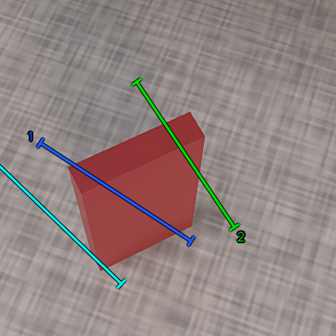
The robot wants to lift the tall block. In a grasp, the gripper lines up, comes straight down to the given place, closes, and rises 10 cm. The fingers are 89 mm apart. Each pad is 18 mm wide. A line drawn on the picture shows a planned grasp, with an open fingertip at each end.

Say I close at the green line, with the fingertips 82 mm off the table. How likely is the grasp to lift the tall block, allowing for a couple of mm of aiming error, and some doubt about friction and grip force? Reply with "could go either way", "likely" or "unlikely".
likely
